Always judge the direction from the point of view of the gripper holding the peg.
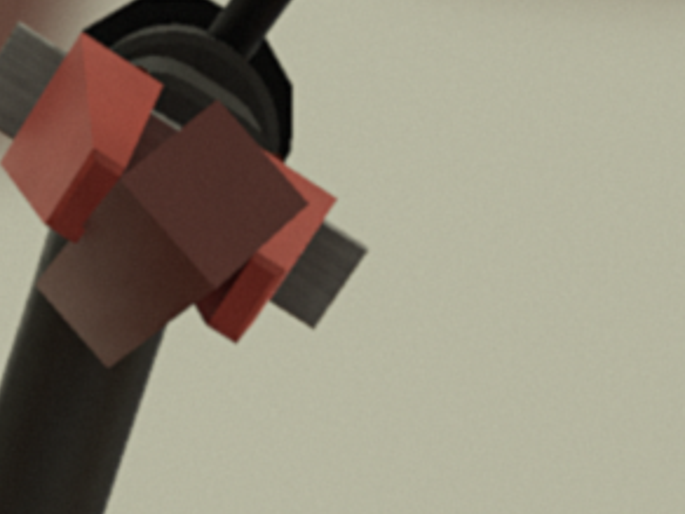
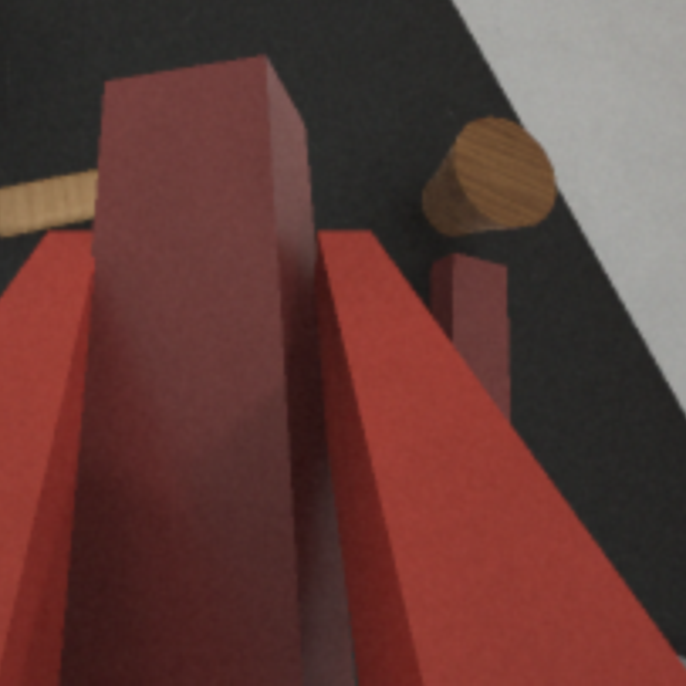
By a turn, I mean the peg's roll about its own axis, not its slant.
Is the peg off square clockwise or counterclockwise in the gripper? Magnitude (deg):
18° counterclockwise
